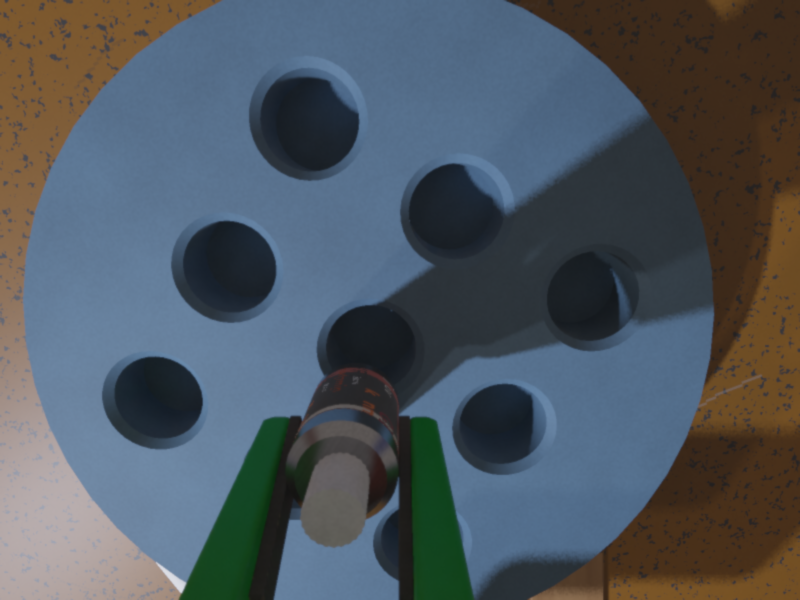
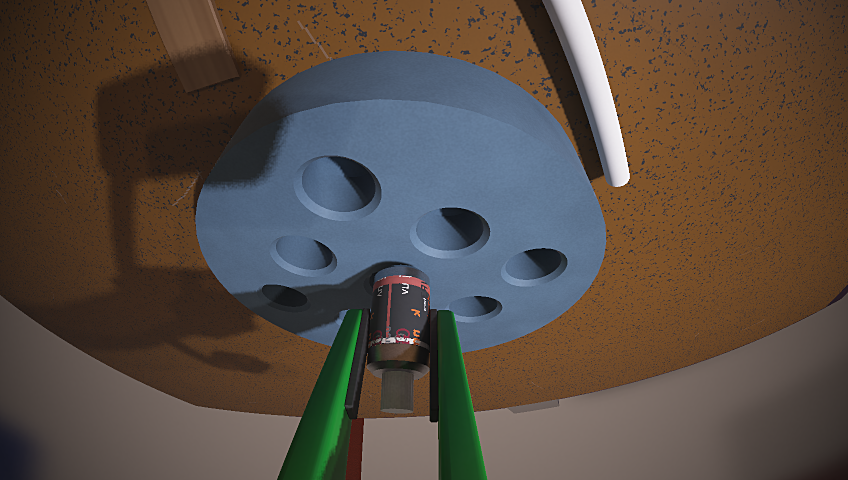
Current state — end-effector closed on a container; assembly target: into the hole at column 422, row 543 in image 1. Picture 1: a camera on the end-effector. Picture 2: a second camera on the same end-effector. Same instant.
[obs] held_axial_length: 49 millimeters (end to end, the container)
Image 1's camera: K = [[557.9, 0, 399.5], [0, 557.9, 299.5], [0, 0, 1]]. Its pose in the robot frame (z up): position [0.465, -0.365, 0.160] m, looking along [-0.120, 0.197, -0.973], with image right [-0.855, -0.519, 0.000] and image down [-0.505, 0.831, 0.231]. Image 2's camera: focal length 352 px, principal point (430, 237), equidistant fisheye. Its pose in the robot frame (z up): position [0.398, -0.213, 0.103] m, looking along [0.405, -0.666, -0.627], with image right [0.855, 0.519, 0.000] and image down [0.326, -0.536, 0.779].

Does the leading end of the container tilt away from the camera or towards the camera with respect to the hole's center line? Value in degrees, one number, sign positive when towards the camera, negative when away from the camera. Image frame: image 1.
-2

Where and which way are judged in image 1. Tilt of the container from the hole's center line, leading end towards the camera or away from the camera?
Away

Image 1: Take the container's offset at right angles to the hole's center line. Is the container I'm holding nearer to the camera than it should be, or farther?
It's nearer than it should be.

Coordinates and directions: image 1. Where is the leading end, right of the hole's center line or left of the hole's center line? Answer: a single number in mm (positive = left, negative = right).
18

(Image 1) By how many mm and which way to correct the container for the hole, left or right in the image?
18 mm right

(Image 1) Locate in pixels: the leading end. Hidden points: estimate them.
(356, 400)

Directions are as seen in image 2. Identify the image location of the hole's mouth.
(336, 191)

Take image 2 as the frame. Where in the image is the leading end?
(402, 276)

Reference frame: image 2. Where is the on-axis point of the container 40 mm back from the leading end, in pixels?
(397, 383)

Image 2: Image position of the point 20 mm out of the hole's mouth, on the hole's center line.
(323, 246)

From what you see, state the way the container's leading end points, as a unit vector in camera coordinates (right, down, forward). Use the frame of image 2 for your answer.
[0.00, -0.80, 0.60]

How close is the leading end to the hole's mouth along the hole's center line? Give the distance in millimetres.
2 mm

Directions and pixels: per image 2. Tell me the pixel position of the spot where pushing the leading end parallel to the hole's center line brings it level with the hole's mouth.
(402, 271)

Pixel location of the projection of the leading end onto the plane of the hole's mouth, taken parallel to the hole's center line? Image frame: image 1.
(357, 397)

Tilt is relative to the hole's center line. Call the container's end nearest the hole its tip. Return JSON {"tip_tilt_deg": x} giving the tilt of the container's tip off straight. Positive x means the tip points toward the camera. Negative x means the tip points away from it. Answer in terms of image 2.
{"tip_tilt_deg": 2}

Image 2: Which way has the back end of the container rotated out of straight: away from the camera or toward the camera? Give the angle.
Away from the camera, 2°
